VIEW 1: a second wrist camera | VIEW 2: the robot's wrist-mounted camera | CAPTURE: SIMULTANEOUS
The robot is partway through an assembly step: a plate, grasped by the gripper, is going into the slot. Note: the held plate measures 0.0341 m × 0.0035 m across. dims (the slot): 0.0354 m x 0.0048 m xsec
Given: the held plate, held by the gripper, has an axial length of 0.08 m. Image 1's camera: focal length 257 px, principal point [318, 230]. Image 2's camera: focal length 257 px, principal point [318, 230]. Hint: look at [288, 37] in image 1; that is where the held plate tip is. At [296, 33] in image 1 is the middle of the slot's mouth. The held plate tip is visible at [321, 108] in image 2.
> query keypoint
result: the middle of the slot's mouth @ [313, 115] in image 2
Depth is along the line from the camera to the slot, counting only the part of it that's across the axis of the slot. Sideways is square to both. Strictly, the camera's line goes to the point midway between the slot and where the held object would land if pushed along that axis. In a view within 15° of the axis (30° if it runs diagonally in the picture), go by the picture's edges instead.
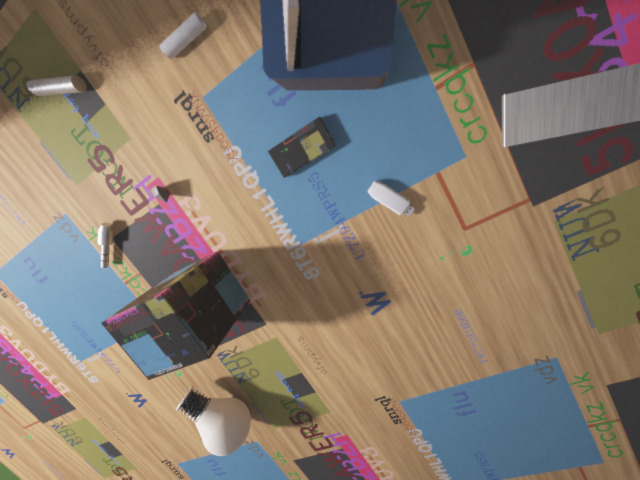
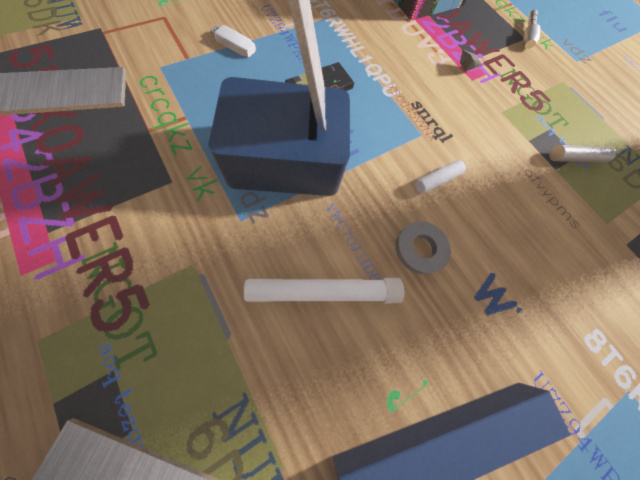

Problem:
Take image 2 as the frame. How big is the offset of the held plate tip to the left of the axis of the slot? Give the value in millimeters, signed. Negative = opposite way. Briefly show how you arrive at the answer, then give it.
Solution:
Tip at [321, 108], slot at [313, 115]
Gap along the axis ≈ 3.1 mm
Pushed straight in, it lands at [321, 112]
Its miss has a component of 7.3 px right
Scale that way ≈ 1.72 px/mm
Offset = 7.3 / 1.72 = 4.2 mm
Answer: -4.2
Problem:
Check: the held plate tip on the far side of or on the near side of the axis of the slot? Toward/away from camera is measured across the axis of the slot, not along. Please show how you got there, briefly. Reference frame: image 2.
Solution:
Image 2: tip at [321, 108], slot at [313, 115]
Image 1: tip at [288, 37], slot at [296, 33]
Let g be the gap along the axis, d the offset away from image 2's camera, and s the offset to the right in image 2
s ≈ 4.3 mm
In image 2 it looks 4.1 mm out along the axis: 0.69 g + 0.72 d - 0.01 s = 4.1
In image 1 it looks 1.6 mm out along the axis: 0.38 g - 0.74 d + 0.55 s = 1.6
Solving: g = 3.2 mm, d = 2.7 mm
Answer: Far side
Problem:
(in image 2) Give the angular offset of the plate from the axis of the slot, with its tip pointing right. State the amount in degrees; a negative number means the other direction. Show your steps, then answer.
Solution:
Tip at [321, 108]
50 mm back along its center line: [302, 8]
If it were straight, that would be at [335, 8]
The difference has a component of 33.5 px left
At about 2.57 px/mm, that's 33.5 / 2.57 = 13.0 mm
Its upper end leans asin(13.0 / 50) = 15° that way, so its tip points right
Answer: 15
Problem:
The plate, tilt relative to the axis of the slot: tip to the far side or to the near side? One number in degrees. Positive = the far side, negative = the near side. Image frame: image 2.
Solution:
0
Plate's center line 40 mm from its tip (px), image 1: [288, 2]
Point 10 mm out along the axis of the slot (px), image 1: [292, 26]
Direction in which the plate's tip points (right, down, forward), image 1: [-0.11, -0.34, 0.93]
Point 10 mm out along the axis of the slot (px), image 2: [315, 101]
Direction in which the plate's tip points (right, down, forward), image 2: [0.17, 0.35, 0.92]
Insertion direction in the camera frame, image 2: [-0.09, 0.33, 0.94]
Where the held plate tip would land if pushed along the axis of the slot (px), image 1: [289, 39]
